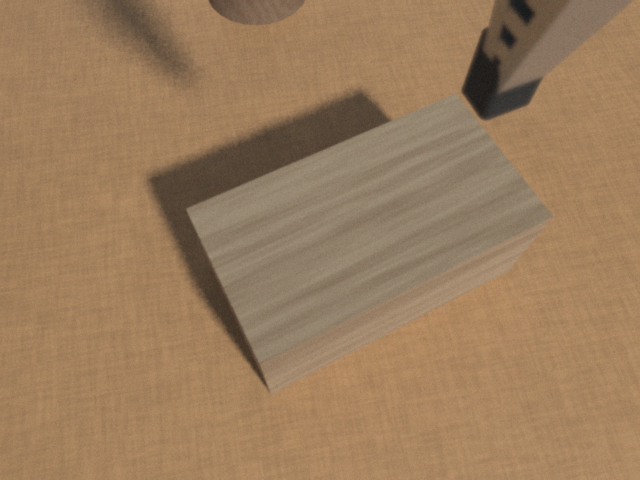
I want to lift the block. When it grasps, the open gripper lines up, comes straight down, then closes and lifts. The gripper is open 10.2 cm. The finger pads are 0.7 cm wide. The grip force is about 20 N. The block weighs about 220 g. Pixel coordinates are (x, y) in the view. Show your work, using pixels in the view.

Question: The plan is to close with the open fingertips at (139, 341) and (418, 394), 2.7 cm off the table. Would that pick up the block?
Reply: Way in: clear.
The fingers overlap it by 2.4 cm from their tips.
They meet a corner or a slope.
That's too steep for friction to hold.
Answer: No.
